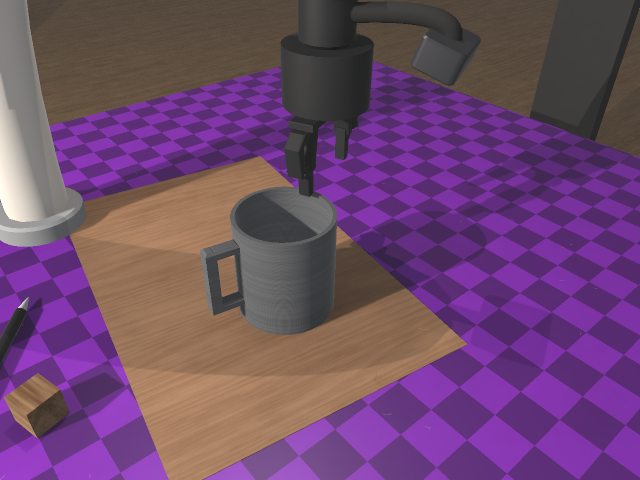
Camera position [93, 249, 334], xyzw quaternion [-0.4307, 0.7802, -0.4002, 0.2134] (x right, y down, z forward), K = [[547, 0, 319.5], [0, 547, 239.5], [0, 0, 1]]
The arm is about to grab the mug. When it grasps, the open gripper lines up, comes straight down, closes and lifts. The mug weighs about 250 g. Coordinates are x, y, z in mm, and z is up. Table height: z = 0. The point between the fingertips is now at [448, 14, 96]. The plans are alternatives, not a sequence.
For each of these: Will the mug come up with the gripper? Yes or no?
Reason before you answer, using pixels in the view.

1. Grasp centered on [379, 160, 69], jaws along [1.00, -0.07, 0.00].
Open fingertips: [189, 275] and [219, 331]
Their height above the table: 69 mm
Way in: clear.
Between the pads: nothing. They close 38 mm to the side of it.
Answer: No

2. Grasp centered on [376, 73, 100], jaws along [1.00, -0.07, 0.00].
Open fingertips: [291, 209] and [331, 254]
Their height above the table: 100 mm
Way in: clear.
Between the pads: nothing. They close 7 mm short of it.
Answer: No
